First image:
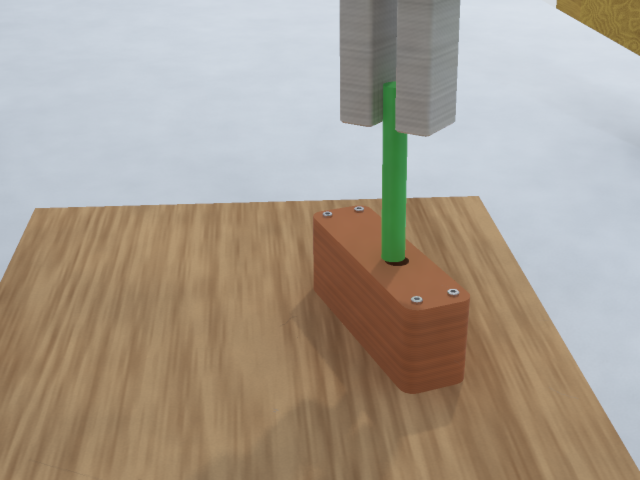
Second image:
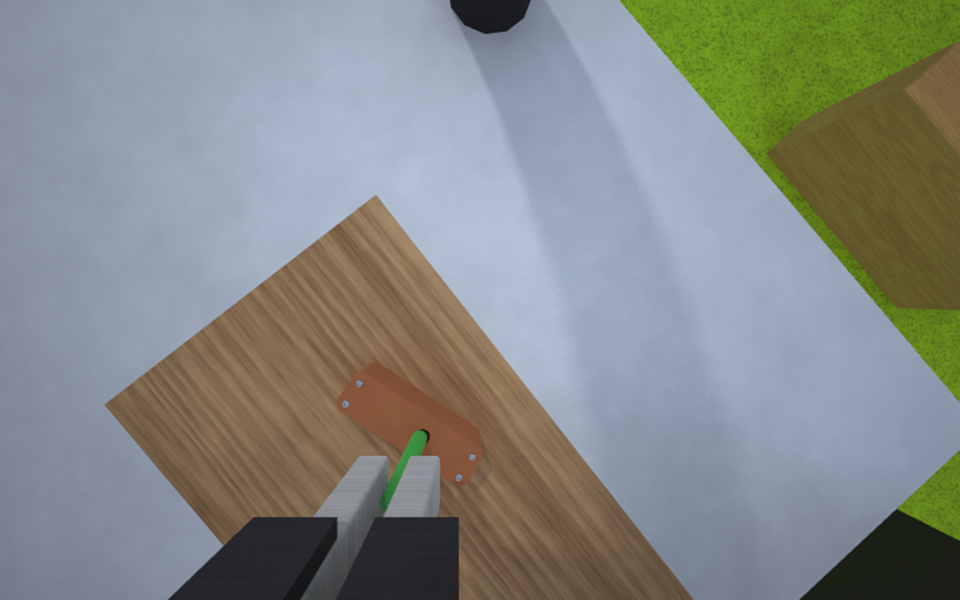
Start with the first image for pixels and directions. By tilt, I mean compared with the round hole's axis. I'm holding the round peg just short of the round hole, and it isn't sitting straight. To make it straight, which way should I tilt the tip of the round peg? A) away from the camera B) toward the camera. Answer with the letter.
A
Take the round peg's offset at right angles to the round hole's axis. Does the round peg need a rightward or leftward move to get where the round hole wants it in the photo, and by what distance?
Rightward, 1.4 mm
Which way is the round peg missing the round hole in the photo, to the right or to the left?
It's missing it to the left.
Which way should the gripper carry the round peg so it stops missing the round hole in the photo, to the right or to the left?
It should carry it to the right.
